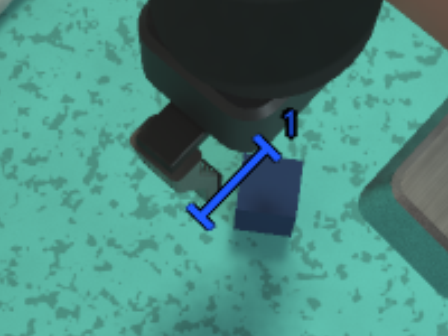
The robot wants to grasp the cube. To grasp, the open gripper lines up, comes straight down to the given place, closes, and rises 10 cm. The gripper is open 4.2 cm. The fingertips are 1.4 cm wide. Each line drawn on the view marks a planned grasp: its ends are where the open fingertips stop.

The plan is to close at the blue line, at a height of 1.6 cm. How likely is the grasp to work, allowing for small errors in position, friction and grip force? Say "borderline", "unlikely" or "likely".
unlikely
